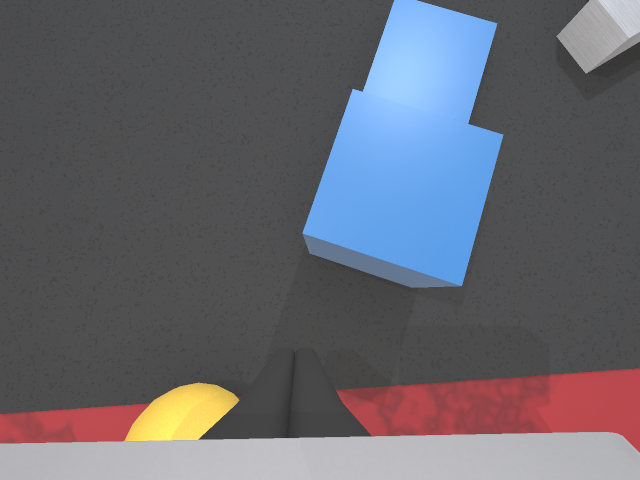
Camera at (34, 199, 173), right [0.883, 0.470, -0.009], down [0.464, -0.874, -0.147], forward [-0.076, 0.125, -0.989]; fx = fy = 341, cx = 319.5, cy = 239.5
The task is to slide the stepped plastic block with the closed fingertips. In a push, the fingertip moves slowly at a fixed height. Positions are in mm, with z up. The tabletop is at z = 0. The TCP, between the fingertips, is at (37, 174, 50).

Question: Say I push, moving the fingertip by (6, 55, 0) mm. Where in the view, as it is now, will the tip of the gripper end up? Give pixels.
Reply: (381, 229)

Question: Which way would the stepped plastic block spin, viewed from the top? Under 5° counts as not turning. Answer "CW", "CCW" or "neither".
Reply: neither
